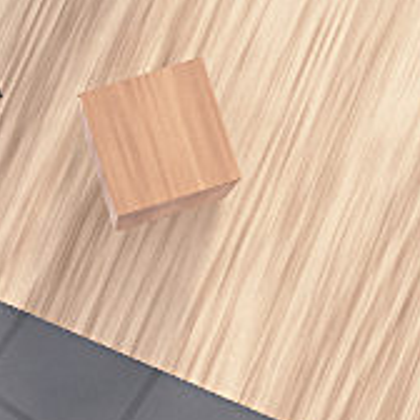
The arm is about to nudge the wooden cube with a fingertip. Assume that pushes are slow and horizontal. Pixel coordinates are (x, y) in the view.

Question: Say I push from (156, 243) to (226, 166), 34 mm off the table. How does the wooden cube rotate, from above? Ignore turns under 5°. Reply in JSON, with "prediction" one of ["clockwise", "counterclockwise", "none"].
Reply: {"prediction": "counterclockwise"}
